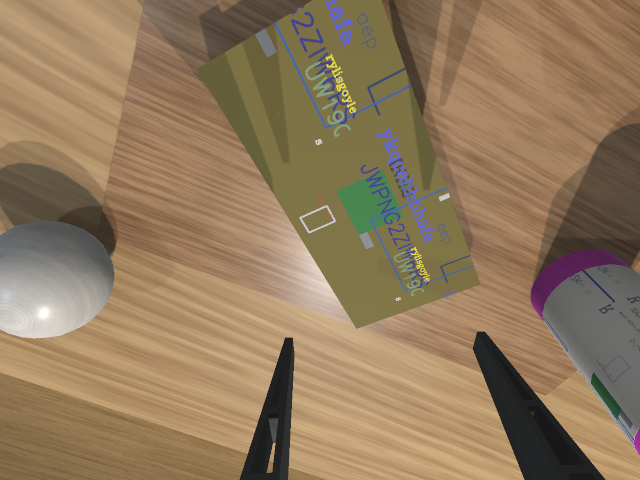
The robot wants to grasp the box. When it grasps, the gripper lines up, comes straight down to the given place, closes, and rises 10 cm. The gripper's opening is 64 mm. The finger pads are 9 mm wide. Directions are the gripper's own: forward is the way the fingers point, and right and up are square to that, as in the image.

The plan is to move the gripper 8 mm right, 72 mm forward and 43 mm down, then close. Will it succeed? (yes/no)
no

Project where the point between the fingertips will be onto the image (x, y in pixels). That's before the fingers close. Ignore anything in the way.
(375, 300)
